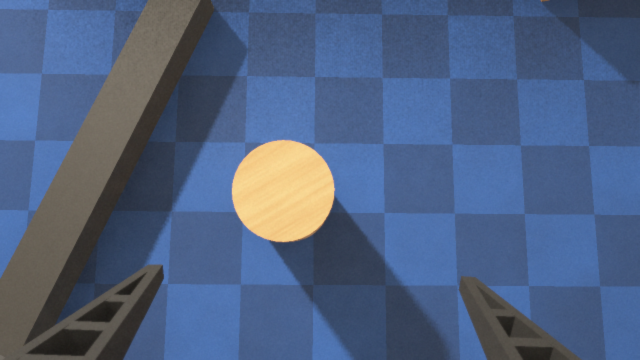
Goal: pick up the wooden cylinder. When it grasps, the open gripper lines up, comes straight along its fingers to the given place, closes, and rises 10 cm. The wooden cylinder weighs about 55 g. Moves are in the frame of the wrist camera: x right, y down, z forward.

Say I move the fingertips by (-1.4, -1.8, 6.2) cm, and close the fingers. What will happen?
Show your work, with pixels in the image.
Open fingertips: (180, 207) and (390, 215)
Their height above the table: 3.9 cm
Way in: clear.
The fingers overlap it by 2.4 cm from their tips.
Width at the pads: 4.2 cm
Once gripped, the pads press on it about 15° from head-on.
Weight: about 55 g
Center of mass: (287, 196)
The pads can hold that.
Answer: It's held firmly, and lifts cleanly.
